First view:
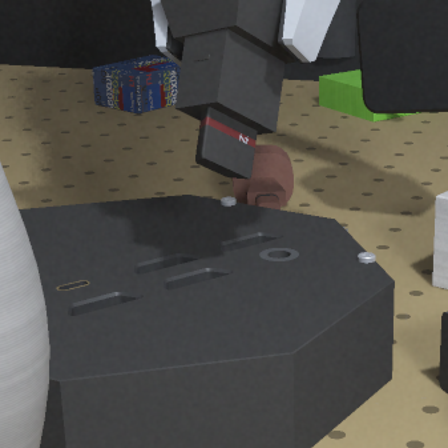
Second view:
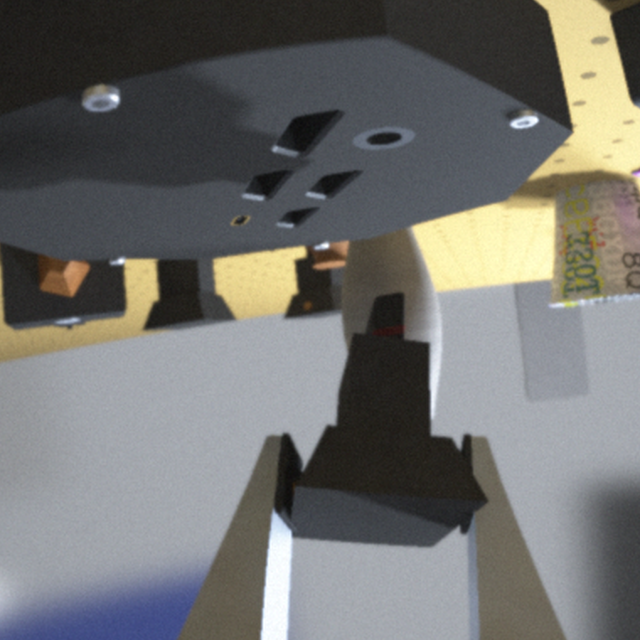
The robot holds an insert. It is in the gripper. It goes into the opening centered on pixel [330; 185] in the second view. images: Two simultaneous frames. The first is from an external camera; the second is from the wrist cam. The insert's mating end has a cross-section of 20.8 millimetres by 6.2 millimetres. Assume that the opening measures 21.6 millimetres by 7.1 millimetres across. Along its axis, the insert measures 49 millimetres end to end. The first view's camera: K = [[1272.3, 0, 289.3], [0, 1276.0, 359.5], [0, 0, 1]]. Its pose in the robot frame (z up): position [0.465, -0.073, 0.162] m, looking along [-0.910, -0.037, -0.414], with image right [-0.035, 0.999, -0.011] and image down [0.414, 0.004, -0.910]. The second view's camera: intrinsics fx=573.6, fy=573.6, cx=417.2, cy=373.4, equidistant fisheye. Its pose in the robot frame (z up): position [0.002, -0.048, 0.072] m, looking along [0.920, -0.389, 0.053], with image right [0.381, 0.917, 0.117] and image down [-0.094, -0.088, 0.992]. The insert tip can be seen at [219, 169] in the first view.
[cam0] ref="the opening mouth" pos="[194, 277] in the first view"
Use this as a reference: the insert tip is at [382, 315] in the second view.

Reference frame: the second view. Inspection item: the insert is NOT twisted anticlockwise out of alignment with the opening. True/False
False

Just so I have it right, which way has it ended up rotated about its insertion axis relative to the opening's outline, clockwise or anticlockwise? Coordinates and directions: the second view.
Anticlockwise

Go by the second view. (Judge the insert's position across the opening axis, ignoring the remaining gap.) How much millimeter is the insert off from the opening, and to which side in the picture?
8.9 mm to the right

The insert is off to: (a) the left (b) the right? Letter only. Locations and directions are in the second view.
b

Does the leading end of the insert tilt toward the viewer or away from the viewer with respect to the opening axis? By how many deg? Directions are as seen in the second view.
32° away

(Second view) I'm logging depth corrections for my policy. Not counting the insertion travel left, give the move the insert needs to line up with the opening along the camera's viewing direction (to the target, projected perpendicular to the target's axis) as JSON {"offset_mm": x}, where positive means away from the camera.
{"offset_mm": 1.6}

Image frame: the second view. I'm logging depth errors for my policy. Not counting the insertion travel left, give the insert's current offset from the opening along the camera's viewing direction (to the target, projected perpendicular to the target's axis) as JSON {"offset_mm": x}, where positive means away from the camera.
{"offset_mm": -1.6}

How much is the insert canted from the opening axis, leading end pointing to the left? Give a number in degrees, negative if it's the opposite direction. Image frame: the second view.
-8

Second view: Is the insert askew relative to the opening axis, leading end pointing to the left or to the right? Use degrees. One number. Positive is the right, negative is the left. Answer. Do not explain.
8
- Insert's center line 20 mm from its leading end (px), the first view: [228, 100]
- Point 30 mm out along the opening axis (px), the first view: [189, 176]
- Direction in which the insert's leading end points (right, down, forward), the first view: [-0.13, 0.98, -0.14]
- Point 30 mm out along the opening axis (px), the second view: [343, 308]
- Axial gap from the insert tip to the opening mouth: 32.9 mm
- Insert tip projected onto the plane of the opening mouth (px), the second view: [367, 179]
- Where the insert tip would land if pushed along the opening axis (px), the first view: [223, 280]

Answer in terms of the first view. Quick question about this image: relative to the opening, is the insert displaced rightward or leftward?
It's displaced rightward.
